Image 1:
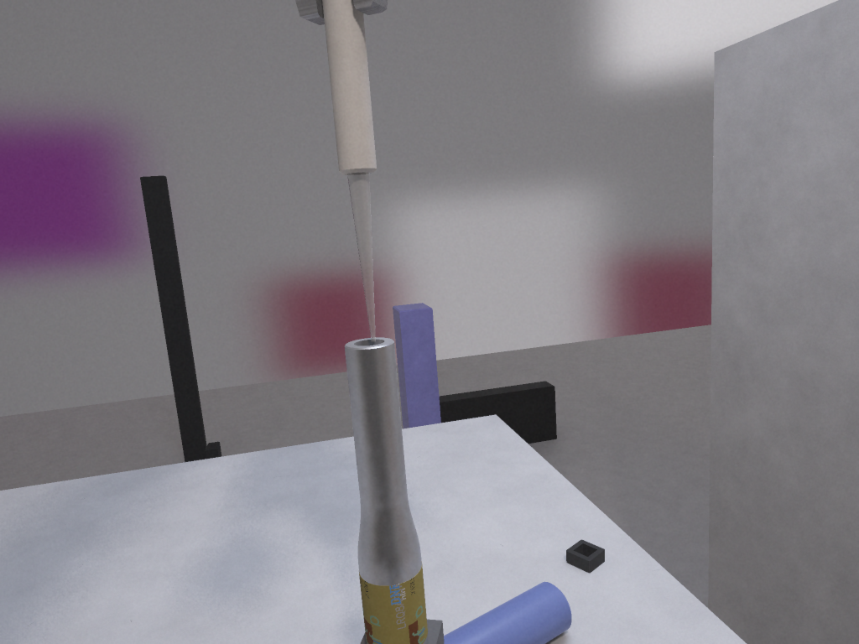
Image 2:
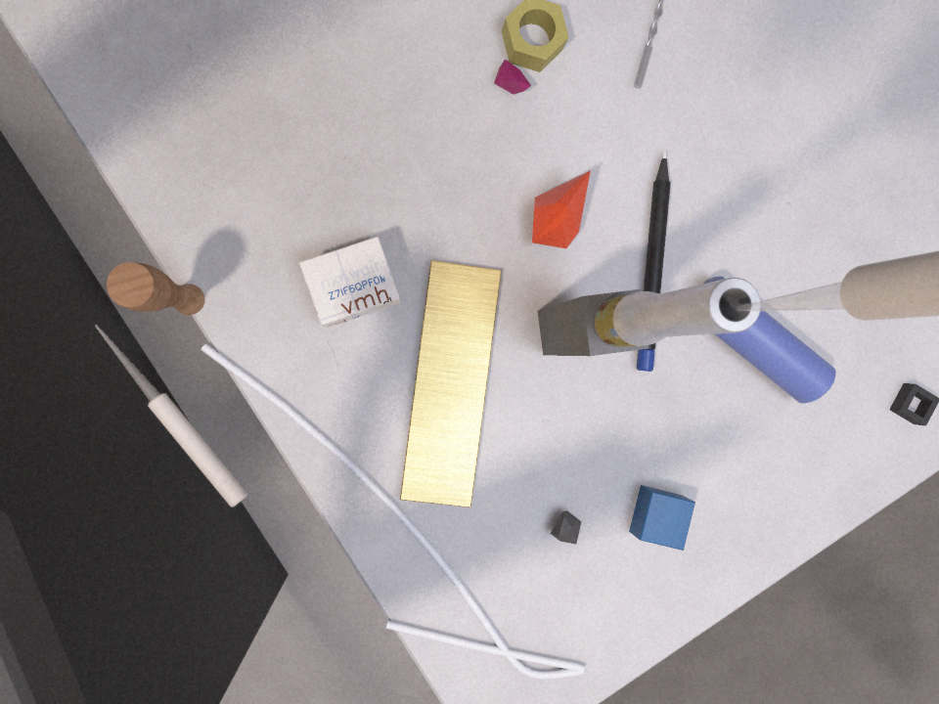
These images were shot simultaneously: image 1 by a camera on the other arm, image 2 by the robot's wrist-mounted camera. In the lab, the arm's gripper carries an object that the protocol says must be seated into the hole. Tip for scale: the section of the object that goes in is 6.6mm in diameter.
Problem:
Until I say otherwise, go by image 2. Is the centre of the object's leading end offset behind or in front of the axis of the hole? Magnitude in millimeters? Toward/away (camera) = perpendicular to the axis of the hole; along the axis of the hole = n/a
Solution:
behind, 0.8 mm
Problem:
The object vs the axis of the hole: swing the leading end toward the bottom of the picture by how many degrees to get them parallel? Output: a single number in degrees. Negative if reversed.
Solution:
0
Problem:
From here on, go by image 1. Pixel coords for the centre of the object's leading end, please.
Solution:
(373, 341)
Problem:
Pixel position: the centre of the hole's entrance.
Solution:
(369, 342)
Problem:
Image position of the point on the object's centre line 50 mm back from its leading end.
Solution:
(358, 176)
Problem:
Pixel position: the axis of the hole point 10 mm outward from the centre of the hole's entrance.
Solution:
(366, 310)
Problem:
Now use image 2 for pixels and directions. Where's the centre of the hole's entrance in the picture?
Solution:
(735, 304)
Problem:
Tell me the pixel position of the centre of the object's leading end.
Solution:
(738, 308)
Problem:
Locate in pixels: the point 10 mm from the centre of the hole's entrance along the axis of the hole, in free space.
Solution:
(753, 302)
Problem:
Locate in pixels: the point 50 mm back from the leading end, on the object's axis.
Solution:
(860, 293)
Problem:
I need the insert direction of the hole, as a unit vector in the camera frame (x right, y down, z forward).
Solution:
[-0.09, 0.00, 1.00]
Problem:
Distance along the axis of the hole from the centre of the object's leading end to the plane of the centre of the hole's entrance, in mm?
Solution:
0.2 mm
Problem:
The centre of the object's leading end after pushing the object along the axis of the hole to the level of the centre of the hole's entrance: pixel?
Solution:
(738, 308)
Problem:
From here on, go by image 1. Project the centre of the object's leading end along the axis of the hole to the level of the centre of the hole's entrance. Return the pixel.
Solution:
(373, 341)
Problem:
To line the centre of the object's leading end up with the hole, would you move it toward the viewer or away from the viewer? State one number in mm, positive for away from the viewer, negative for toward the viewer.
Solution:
-0.4
